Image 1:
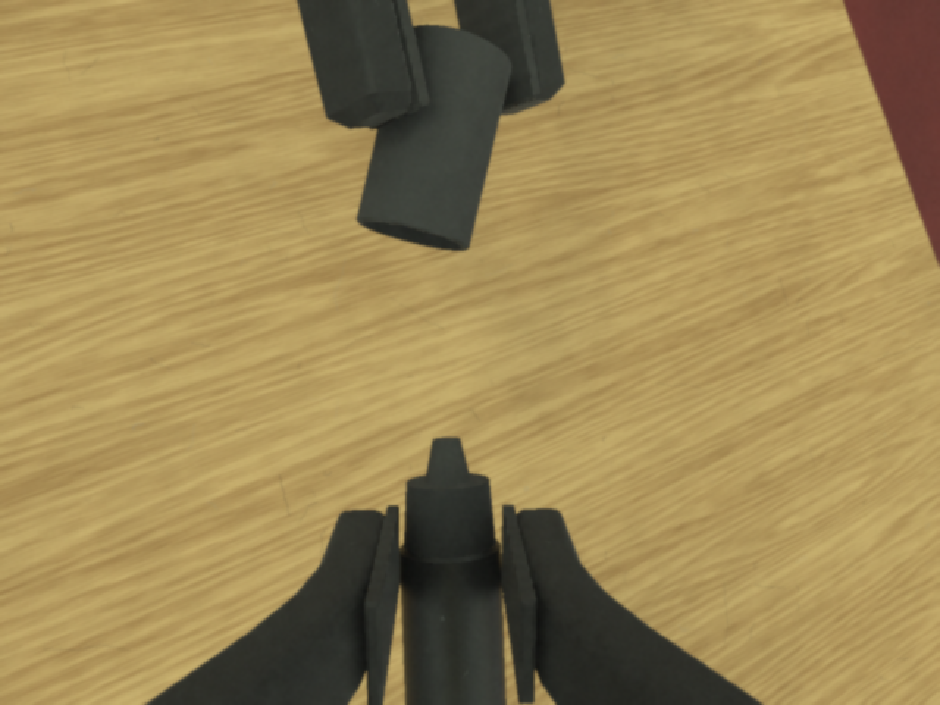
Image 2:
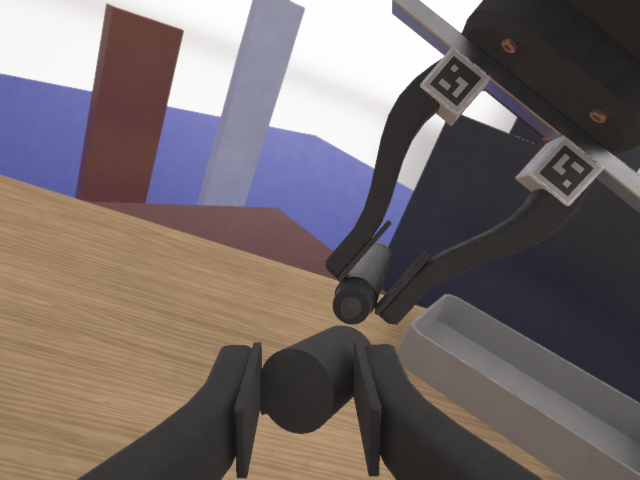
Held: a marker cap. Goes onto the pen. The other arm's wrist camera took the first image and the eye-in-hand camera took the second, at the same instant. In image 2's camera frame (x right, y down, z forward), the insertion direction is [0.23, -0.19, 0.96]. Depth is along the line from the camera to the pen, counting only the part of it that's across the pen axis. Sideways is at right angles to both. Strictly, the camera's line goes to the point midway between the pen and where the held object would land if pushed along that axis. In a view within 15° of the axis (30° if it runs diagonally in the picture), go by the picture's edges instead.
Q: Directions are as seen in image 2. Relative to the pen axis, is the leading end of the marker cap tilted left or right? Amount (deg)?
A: right, 14°
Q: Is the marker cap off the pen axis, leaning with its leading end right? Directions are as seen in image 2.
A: yes
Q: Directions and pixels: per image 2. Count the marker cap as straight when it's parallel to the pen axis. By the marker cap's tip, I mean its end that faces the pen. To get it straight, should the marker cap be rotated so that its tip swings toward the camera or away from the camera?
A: Toward the camera
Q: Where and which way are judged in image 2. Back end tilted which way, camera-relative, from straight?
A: Toward the camera.
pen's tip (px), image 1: (446, 438)
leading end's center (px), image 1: (412, 236)
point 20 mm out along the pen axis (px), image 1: (441, 314)
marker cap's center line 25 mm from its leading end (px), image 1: (449, 80)
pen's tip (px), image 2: (347, 313)
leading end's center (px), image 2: (344, 358)
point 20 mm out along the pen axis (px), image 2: (336, 336)
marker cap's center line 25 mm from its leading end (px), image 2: (303, 385)
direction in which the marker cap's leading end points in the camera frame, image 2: [0.41, 0.00, 0.91]
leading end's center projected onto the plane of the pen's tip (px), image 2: (360, 316)
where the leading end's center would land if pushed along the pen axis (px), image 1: (420, 441)
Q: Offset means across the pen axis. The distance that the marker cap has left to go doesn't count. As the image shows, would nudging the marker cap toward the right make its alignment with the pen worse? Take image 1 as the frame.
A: No
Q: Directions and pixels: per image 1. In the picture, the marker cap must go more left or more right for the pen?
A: More right
